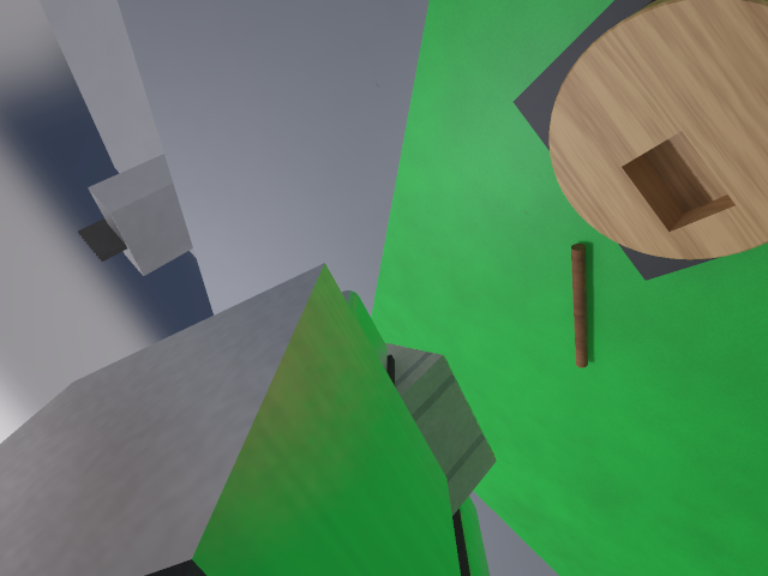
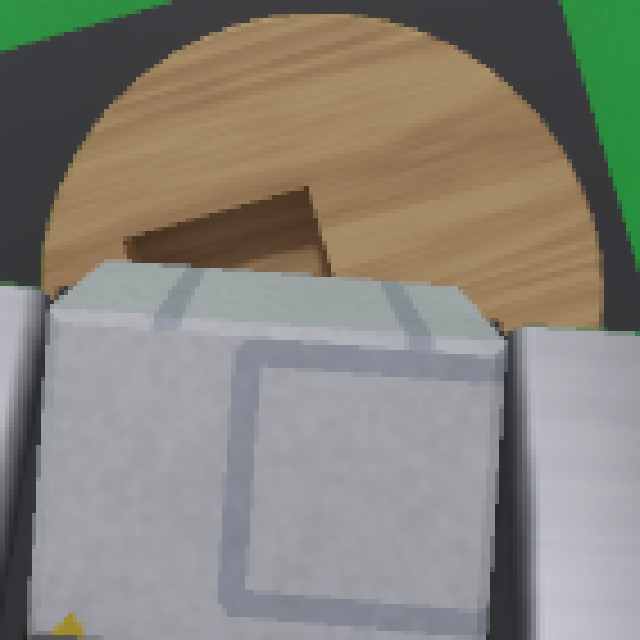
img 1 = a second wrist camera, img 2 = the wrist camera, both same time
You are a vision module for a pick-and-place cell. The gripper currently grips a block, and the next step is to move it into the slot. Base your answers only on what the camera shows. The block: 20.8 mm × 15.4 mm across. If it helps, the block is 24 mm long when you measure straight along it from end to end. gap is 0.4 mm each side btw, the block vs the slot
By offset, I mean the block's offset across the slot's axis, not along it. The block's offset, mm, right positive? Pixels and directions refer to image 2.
5.2 mm

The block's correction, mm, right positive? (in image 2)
-5.2 mm

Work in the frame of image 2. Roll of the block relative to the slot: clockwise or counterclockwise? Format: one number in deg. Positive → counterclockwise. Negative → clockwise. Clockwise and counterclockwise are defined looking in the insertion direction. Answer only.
-20

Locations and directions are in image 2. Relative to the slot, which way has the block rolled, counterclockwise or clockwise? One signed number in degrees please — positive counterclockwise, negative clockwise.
-20

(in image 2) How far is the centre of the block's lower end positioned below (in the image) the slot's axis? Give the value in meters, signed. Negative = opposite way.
-0.0026

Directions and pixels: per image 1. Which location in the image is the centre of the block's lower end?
(438, 396)

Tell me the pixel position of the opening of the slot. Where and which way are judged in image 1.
(675, 185)

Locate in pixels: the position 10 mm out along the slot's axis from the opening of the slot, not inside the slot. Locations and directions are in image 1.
(658, 203)

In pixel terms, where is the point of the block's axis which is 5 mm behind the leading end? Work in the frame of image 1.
(417, 417)

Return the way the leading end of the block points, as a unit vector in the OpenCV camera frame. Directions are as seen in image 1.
[0.70, -0.56, 0.45]

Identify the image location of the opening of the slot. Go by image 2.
(234, 282)

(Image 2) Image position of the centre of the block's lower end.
(271, 400)

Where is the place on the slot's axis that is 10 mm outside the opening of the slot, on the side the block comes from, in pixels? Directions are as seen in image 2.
(231, 293)

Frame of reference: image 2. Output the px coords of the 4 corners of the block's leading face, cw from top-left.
(116, 269), (445, 294), (428, 533), (100, 505)

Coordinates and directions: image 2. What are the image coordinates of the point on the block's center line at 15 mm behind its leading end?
(267, 452)

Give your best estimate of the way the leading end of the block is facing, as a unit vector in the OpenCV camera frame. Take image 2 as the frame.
[0.07, 0.00, 1.00]

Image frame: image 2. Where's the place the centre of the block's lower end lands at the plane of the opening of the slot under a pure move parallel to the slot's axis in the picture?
(281, 260)

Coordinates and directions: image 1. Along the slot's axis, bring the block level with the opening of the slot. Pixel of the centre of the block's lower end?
(657, 168)
